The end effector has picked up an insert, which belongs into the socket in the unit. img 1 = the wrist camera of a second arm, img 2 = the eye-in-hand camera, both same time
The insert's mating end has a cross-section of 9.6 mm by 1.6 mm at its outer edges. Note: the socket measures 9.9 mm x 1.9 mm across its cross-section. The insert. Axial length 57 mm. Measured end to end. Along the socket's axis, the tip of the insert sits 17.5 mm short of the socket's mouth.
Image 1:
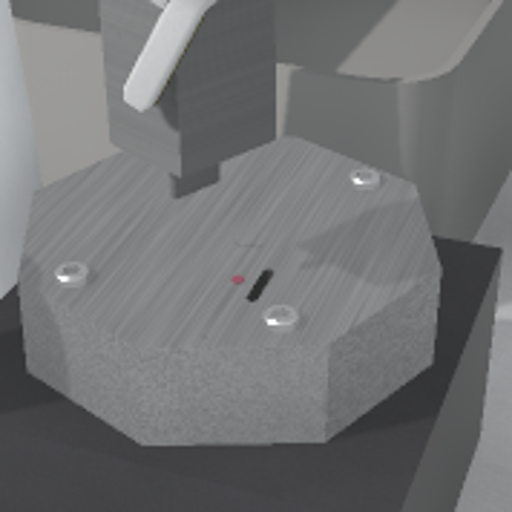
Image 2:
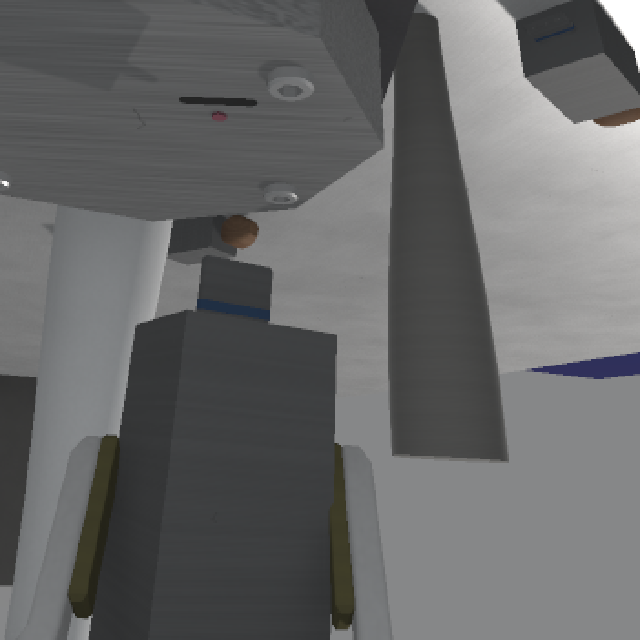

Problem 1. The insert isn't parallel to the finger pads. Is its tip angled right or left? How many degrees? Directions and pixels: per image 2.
3.1° right
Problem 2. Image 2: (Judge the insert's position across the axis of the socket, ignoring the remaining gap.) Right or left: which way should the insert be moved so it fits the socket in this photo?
left
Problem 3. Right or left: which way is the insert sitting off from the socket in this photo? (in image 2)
right
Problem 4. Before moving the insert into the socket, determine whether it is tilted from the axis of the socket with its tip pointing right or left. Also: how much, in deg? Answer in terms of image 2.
1.5° right
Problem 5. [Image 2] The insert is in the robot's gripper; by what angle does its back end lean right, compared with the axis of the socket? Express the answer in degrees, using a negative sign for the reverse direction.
-1.5
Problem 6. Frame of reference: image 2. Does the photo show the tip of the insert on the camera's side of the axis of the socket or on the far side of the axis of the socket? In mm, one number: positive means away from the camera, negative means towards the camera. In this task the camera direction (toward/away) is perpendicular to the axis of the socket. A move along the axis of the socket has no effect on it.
+9
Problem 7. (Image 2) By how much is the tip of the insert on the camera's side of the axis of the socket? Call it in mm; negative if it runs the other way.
-9
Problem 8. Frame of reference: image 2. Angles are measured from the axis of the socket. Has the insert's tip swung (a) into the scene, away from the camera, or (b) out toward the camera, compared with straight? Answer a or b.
b
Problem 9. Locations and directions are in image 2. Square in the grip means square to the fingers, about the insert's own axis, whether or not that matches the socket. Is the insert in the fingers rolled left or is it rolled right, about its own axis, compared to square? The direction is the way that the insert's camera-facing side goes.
right
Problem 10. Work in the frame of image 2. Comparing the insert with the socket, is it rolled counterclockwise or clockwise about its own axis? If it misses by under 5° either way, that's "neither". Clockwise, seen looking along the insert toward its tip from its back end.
clockwise
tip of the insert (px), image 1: (195, 188)
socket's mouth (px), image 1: (260, 285)
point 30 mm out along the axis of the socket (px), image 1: (262, 115)
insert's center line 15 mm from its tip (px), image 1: (191, 98)
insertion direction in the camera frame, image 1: [0.02, 0.85, 0.52]
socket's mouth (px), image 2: (217, 101)
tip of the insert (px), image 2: (238, 262)
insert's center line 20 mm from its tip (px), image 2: (222, 442)
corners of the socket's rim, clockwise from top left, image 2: (178, 96), (256, 99), (256, 106), (179, 103)
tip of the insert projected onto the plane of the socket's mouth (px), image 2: (246, 135)
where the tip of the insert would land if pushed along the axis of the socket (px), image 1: (197, 284)
